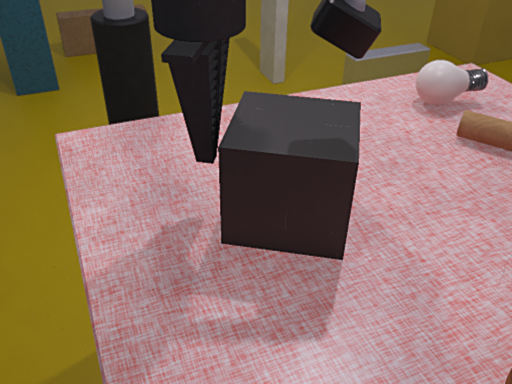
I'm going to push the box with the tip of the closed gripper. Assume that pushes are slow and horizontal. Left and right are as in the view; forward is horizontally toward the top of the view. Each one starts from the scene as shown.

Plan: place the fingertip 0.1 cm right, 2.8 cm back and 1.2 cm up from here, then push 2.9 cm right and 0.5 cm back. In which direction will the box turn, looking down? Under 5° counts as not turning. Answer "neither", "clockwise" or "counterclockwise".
counterclockwise

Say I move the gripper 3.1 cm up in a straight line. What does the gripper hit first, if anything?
Nothing

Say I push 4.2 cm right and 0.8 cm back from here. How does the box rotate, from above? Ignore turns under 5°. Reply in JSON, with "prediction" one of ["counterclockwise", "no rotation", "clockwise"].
{"prediction": "no rotation"}
